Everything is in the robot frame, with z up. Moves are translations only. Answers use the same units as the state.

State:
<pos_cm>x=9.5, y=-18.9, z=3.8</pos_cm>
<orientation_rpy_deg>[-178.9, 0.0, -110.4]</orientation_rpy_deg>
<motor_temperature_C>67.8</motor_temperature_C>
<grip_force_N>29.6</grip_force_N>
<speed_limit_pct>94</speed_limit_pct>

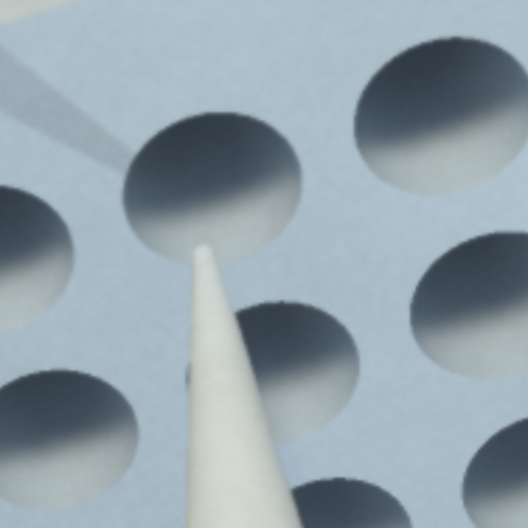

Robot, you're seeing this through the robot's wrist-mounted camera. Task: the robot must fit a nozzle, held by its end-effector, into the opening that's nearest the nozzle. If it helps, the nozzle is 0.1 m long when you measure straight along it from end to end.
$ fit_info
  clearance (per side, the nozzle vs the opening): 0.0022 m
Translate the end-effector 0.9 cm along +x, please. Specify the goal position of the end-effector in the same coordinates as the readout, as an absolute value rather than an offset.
x=10.4, y=-18.9, z=3.8
